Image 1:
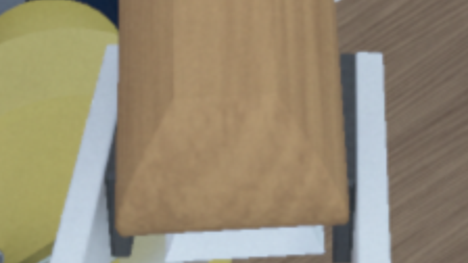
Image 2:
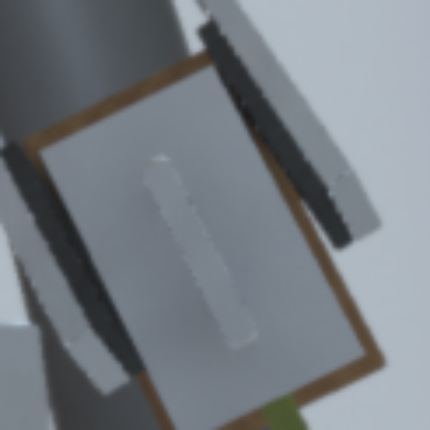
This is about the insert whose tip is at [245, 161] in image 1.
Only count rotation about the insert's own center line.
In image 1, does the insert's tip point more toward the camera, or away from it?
away

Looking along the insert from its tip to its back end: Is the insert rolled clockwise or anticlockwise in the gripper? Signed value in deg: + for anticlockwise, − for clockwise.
-5

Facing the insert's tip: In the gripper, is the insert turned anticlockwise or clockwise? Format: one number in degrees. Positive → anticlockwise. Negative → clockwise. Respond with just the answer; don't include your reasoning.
-5

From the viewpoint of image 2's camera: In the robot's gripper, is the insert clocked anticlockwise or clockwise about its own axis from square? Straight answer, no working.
clockwise
